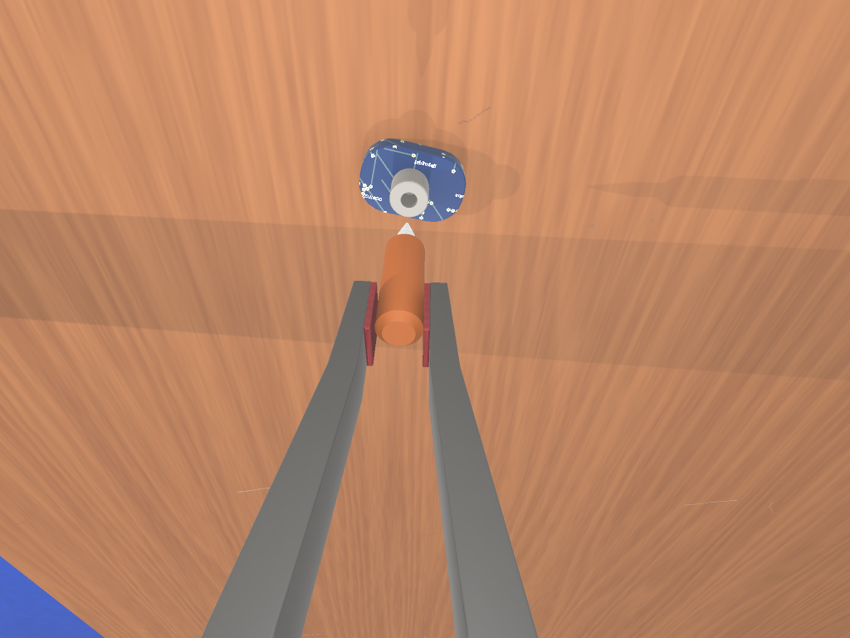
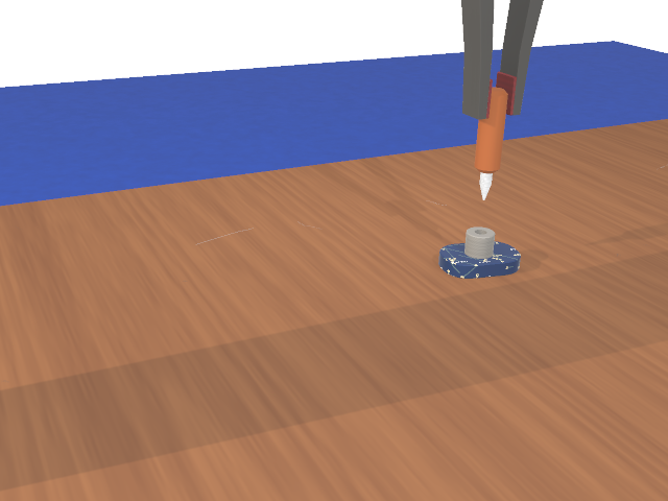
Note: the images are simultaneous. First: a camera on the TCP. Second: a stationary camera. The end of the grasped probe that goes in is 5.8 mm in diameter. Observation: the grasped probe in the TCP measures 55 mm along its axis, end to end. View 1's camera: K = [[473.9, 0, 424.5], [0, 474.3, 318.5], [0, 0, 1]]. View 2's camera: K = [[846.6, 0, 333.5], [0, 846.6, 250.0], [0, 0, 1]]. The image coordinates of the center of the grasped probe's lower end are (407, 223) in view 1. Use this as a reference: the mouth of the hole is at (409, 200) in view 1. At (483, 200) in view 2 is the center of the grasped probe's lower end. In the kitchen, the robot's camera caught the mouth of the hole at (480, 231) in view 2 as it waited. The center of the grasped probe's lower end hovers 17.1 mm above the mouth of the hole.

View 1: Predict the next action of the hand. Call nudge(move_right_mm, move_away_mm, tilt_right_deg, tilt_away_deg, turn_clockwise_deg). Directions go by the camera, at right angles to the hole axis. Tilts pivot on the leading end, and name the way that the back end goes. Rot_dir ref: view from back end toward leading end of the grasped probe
nudge(0.0, 0.0, 0, 0, 0)
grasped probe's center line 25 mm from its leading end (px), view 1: (403, 265)
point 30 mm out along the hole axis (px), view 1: (405, 243)
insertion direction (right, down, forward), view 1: [0.01, -0.65, 0.76]
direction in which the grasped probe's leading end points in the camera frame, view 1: [0.01, -0.66, 0.76]
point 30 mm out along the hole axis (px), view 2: (486, 175)
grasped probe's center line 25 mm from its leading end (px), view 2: (488, 151)
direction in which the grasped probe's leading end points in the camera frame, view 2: [-0.02, 0.91, 0.40]
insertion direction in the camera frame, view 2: [-0.02, 0.92, 0.40]
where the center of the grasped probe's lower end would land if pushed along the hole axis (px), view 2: (480, 231)
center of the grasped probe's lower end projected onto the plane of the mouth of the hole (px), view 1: (408, 200)
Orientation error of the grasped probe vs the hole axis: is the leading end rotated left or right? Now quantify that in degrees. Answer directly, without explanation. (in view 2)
0°
